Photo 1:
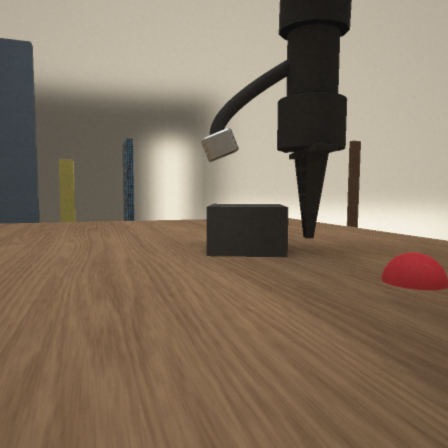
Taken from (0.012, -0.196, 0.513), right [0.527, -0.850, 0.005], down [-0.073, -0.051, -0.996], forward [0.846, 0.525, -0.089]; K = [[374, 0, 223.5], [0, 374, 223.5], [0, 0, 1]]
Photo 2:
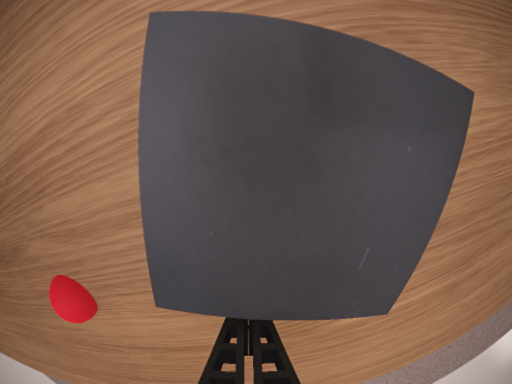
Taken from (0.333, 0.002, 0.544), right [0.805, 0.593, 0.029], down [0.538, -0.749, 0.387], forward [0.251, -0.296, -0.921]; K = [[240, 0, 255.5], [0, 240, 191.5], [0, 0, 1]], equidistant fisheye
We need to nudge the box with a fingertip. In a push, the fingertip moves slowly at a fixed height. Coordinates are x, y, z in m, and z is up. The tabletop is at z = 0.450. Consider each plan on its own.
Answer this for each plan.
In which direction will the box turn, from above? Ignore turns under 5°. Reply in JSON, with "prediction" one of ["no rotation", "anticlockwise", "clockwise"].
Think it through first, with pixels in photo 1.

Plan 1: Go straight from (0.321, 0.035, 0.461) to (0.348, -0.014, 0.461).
Center of mass: (246, 227)
Path: (191, 240) to (246, 241)
Looking along the push, its line passes 0.012 m right of the center of mass.
Pushing on the right turns it counterclockwise.
Answer: {"prediction": "anticlockwise"}

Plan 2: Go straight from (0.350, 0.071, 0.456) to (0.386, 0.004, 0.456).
Center of mass: (246, 227)
Path: (181, 240) to (247, 241)
Looking along the push, its line passes 0.030 m left of the center of mass.
Pushing on the left turns it clockwise.
Answer: {"prediction": "clockwise"}

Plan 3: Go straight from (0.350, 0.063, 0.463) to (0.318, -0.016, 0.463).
Center of mass: (246, 227)
Path: (187, 233) to (232, 242)
Looking along the push, its line passes 0.036 m right of the center of mass.
Pushing on the right turns it counterclockwise.
Answer: {"prediction": "anticlockwise"}

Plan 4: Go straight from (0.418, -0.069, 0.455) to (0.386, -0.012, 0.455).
Center of mass: (246, 227)
Path: (319, 243) to (260, 242)
Looking along the push, its line passes 0.023 m right of the center of mass.
Pushing on the right turns it counterclockwise.
Answer: {"prediction": "anticlockwise"}

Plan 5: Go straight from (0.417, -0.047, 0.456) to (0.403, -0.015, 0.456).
Center of mass: (246, 227)
Path: (299, 240) to (269, 240)
Looking along the push, its line passes 0.037 m right of the center of mass.
Pushing on the right turns it counterclockwise.
Answer: {"prediction": "anticlockwise"}
